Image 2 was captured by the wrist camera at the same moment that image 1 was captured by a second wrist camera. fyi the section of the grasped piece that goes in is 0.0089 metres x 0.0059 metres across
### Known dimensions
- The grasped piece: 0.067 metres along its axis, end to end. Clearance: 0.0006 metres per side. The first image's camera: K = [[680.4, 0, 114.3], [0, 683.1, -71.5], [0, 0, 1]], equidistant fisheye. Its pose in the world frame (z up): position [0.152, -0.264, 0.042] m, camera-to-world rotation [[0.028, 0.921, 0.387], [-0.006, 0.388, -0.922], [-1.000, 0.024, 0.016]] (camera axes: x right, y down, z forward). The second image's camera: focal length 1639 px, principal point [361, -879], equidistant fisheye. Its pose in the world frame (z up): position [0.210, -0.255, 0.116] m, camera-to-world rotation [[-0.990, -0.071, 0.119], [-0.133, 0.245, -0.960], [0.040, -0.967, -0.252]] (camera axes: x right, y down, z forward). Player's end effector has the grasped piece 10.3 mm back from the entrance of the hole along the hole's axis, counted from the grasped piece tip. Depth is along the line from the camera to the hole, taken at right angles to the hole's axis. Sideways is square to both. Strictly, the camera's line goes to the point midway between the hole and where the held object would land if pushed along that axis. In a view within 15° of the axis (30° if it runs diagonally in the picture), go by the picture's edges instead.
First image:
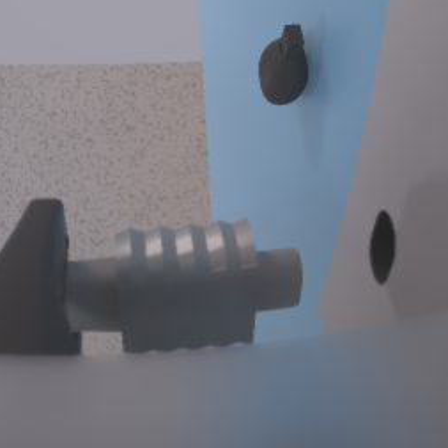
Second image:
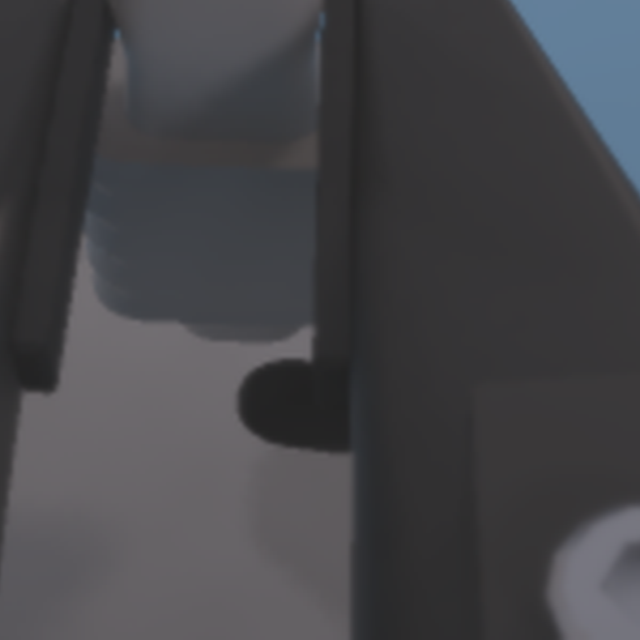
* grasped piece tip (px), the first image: [296, 276]
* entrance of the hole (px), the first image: [382, 248]
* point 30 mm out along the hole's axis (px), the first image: [141, 267]
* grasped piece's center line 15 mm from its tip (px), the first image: [179, 290]
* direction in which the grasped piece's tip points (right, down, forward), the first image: [1.00, -0.07, 0.00]
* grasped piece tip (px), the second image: [243, 308]
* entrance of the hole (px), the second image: [315, 405]
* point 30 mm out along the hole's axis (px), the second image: [327, 147]
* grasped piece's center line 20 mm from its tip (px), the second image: [227, 126]
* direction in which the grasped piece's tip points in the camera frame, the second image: [0.00, 0.96, 0.28]
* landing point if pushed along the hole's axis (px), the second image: [244, 384]
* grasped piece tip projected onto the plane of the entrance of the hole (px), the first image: [371, 267]
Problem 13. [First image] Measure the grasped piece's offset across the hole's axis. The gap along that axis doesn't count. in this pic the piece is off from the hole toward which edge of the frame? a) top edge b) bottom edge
b
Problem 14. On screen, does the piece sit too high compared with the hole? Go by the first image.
No
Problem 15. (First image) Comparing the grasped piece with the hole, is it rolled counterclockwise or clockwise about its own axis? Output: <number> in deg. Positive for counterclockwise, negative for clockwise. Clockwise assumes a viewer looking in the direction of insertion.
7.7
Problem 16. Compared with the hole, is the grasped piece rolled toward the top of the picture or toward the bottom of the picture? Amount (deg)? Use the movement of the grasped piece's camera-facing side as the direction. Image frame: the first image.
up, 7.7°
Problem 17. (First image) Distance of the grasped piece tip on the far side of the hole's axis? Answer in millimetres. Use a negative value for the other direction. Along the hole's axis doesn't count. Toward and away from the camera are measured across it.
4
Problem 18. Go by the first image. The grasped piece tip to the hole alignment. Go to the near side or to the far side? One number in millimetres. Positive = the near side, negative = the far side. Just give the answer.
4
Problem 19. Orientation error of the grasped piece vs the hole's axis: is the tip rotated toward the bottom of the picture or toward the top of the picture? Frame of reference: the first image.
up
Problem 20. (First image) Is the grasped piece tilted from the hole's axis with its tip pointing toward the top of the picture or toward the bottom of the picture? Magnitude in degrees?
up, 2.6°
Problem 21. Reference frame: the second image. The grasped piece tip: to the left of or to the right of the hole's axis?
left
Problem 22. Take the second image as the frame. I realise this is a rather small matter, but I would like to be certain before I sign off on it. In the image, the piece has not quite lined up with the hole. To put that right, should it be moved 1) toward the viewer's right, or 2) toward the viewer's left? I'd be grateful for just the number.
1
